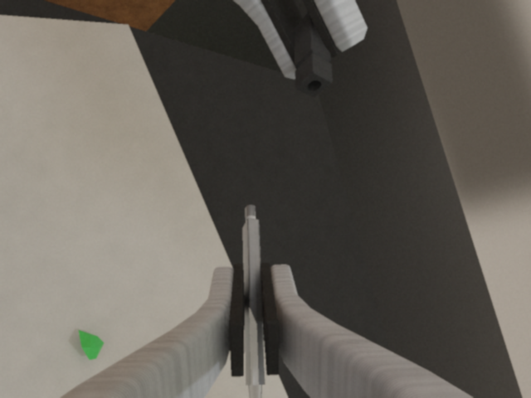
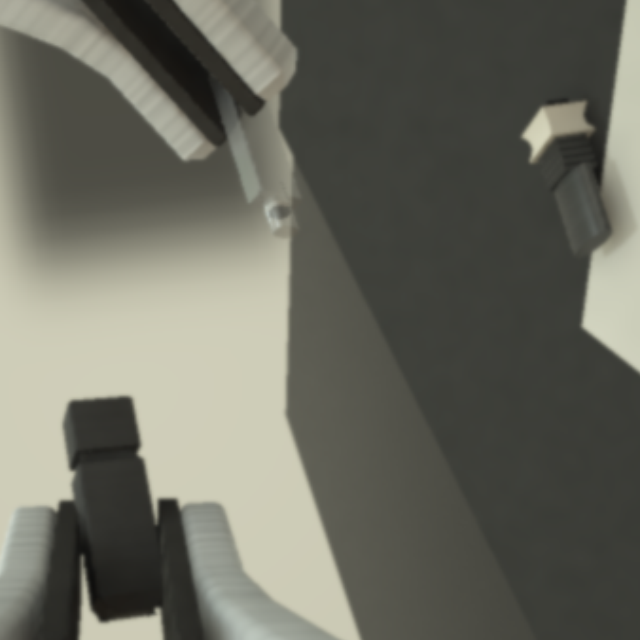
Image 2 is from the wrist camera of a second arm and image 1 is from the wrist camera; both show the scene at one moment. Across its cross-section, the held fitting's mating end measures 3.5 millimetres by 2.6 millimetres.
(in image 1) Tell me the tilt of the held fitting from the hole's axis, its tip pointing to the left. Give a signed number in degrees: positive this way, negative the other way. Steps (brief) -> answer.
Tip at (250, 207)
30 mm back along its center line: (253, 314)
If it were straight, that would be at (246, 313)
The difference has a component of 6.1 px to the right
At about 3.93 px/mm, that's 6.1 / 3.93 = 1.6 mm
Its tail end leans asin(1.6 / 30) = 3° that way, so its tip points to the left
Final answer: 3
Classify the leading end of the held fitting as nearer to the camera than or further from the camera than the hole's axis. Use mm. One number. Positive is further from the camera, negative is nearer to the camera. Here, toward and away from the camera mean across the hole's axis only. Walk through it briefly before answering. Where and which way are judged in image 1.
Image 1: tip at (250, 207), hole at (313, 85)
Image 2: tip at (285, 231), hole at (96, 408)
Let g be the gap along the axis, d the offset away from image 1's camera, and s the offset to the right in image 1
s ≈ -17.5 mm
In image 1 it looks 31.6 mm out along the axis: 0.73 g + 0.68 d + 0.08 s = 31.6
In image 2 it looks 19.1 mm out along the axis: 0.92 g - 0.29 d - 0.27 s = 19.1
Solving: g = 23.1 mm, d = 23.7 mm
Final answer: 23.7
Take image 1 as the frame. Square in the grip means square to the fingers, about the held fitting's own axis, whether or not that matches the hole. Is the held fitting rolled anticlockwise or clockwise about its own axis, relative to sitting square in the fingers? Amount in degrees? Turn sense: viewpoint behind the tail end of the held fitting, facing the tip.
Clockwise, 13°
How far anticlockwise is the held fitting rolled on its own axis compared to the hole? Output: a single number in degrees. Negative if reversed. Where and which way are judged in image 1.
19
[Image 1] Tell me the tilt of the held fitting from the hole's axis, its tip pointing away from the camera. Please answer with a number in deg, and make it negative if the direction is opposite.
-2
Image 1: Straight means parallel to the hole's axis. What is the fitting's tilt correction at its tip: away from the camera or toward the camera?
The tip needs 2° away from the camera.
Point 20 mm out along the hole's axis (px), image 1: (317, 150)
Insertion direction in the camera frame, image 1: [0.01, -0.90, 0.45]
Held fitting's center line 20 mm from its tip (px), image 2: (249, 123)
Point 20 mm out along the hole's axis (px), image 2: (72, 264)
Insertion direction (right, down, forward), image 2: [0.17, 0.89, -0.42]
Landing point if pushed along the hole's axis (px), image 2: (331, 386)
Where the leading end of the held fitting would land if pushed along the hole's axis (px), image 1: (252, 141)
